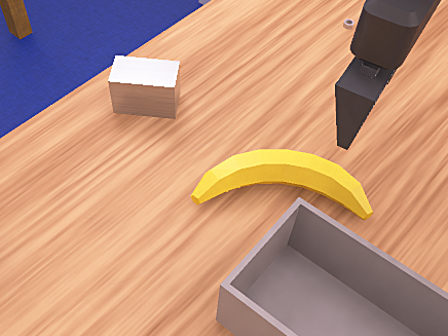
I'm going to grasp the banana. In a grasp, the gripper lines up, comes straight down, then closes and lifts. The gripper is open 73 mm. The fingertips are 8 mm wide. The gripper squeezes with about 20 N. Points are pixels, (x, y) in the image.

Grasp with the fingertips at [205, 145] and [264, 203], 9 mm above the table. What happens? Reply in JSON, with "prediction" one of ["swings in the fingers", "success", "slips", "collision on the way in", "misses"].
{"prediction": "success"}
